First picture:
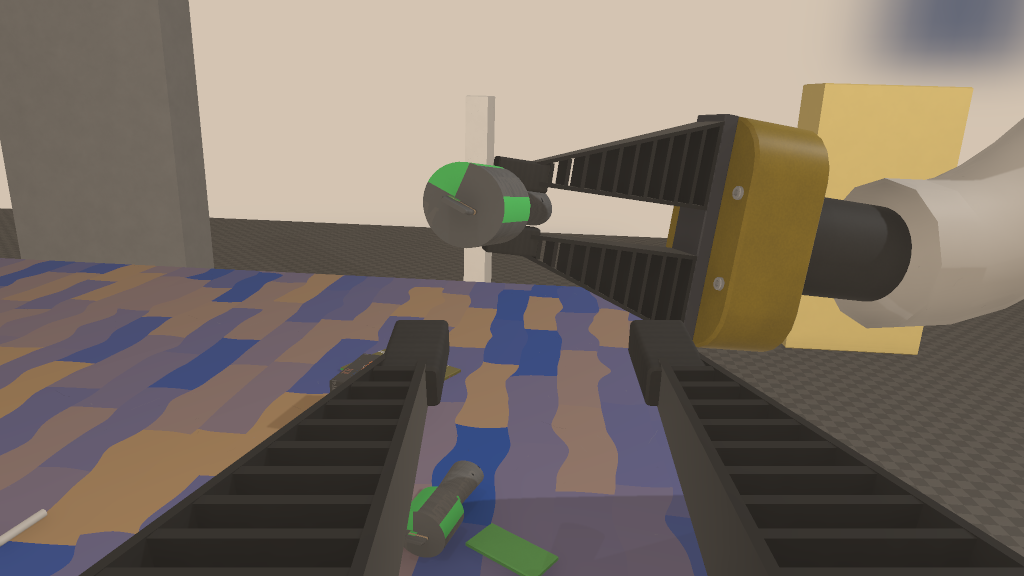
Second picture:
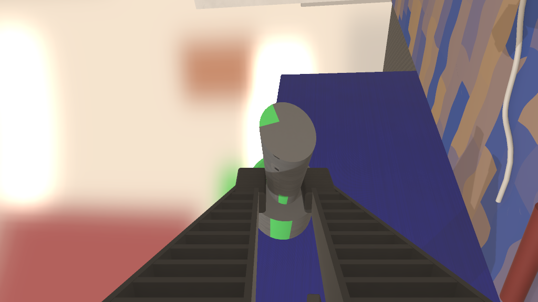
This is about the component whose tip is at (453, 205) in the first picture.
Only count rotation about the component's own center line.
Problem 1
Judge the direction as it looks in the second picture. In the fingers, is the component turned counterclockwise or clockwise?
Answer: counterclockwise

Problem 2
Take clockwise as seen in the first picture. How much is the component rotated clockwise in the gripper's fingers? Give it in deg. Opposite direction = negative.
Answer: +18

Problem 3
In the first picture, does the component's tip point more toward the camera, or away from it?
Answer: toward

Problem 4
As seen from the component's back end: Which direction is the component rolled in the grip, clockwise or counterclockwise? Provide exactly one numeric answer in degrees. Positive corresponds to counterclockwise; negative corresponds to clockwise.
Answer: +18
